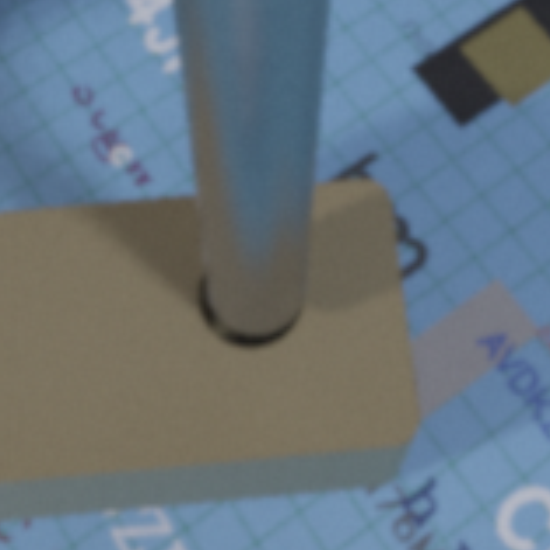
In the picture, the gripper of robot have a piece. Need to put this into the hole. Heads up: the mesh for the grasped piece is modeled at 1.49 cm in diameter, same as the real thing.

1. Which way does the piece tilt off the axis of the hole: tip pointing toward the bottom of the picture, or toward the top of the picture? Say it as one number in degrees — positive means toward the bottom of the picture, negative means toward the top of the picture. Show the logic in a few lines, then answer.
Tip at (256, 286)
50 mm back along its center line: (254, 149)
If it were straight, that would be at (239, 173)
The difference has a component of 24.4 px toward the top of the picture
At about 8.1 px/mm, that's 24.4 / 8.1 = 3.0 mm
Its tail end leans asin(3.0 / 50) = 3° that way, so its tip points toward the bottom of the picture
Answer: +3
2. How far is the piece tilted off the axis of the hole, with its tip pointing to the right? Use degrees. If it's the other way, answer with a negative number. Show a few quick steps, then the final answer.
Tip at (256, 286)
50 mm back along its center line: (254, 149)
If it were straight, that would be at (239, 173)
The difference has a component of 14.9 px to the right
At about 8.57 px/mm, that's 14.9 / 8.57 = 1.7 mm
Its tail end leans asin(1.7 / 50) = 2° that way, so its tip points to the left
Answer: -2
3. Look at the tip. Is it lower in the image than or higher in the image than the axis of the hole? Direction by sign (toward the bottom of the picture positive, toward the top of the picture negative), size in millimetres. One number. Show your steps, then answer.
Tip at (256, 286), hole at (250, 294)
Gap along the axis ≈ 5.6 mm
Pushed straight in, it lands at (258, 295)
Its miss has a component of 1.0 px toward the bottom of the picture
Scale that way ≈ 6.4 px/mm
Offset = 1.0 / 6.4 = 0.2 mm
Answer: +0.2
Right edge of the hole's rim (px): (304, 294)
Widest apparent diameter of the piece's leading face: 98 px
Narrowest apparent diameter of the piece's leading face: 95 px
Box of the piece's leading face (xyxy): [207, 239, 305, 334]
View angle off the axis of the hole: 15°
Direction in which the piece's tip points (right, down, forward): [0.01, 0.51, 0.86]
